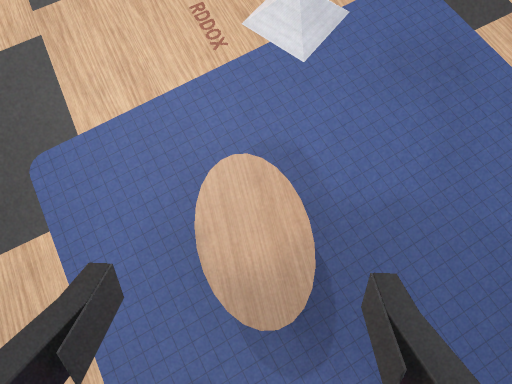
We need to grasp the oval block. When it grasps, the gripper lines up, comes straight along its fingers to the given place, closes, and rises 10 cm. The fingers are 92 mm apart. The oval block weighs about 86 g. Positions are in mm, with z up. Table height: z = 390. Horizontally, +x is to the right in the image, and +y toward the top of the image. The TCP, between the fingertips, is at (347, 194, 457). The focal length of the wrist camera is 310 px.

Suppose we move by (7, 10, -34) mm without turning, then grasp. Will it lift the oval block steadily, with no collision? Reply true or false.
true

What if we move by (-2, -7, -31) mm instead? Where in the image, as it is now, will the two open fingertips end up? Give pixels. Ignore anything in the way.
(143, 299) and (342, 307)

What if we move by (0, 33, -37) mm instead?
(159, 217) and (336, 222)
